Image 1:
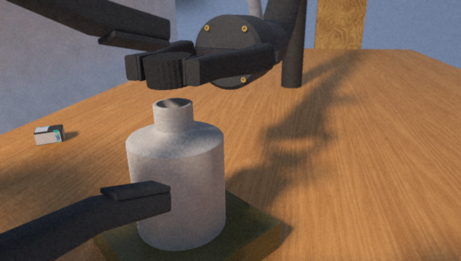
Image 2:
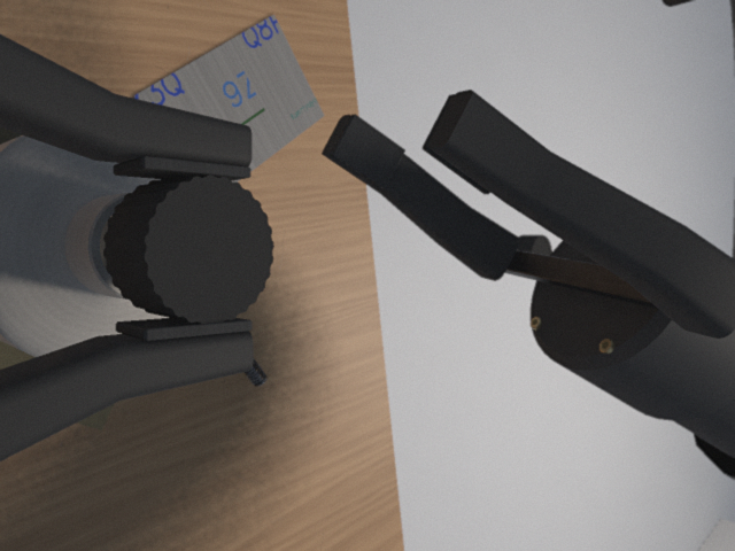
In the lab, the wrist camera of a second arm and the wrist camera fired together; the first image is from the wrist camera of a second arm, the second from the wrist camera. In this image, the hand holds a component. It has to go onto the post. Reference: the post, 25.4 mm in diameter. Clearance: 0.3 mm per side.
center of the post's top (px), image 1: [172, 102]
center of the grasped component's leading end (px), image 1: [171, 83]
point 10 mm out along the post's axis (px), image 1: [171, 87]
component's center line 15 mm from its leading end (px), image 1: [167, 59]
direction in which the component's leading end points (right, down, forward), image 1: [0.06, 0.91, 0.41]
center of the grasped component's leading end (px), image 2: [171, 247]
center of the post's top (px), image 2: [146, 246]
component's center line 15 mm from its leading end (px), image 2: [210, 250]
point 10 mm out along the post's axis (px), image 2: [165, 247]
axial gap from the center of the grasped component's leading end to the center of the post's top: 13 mm
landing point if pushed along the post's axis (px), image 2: [145, 247]
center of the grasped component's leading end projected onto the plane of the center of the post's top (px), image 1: [172, 102]
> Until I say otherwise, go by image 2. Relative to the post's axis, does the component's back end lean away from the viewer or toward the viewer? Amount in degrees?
away, 4°
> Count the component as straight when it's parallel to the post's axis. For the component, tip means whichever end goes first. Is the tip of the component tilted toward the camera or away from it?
toward
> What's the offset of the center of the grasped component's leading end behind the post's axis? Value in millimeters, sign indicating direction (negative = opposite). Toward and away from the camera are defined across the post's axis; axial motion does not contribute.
0
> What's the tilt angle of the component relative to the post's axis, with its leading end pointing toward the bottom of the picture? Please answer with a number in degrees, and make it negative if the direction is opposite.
-1
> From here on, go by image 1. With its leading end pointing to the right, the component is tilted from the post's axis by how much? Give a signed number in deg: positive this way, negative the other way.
3
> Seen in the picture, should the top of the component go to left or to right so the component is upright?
right
